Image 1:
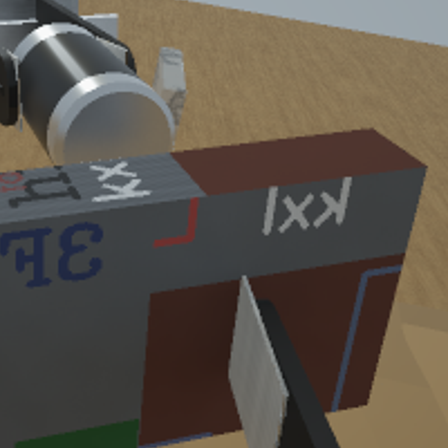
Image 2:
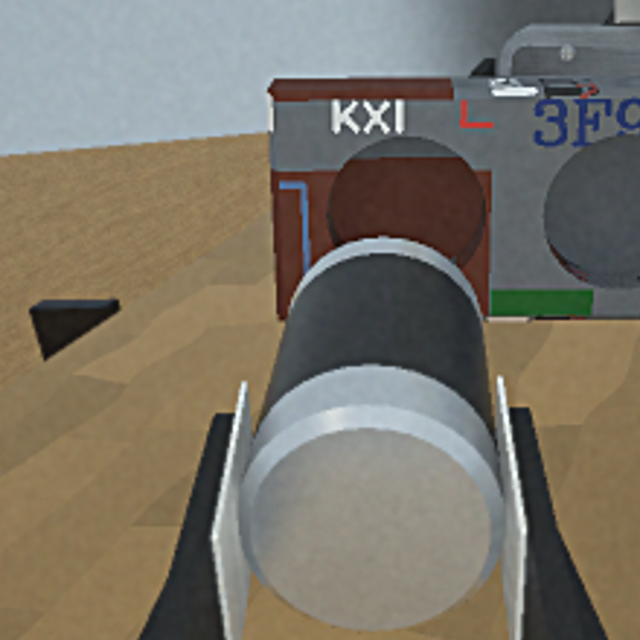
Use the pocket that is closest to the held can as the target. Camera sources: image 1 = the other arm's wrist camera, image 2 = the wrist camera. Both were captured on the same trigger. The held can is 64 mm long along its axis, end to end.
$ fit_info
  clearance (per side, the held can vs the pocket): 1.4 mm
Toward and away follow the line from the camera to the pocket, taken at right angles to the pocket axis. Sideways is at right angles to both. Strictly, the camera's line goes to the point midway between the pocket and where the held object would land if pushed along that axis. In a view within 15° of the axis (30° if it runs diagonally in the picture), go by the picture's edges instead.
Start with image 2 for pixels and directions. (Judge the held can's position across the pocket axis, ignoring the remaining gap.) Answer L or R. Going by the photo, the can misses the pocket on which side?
L

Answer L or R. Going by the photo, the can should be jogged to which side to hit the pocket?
R

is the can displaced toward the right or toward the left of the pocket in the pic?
toward the left

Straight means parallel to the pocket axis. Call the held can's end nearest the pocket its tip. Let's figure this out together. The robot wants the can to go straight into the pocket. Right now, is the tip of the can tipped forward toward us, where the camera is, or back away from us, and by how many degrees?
Forward toward us, 3 degrees.

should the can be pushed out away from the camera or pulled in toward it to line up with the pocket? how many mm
pulled in toward the camera, 2.2 mm

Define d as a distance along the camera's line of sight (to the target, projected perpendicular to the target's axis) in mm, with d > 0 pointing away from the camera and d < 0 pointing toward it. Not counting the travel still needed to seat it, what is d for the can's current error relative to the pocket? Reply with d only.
2.2

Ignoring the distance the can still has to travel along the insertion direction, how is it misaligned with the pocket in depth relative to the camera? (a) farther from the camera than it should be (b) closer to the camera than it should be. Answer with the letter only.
a
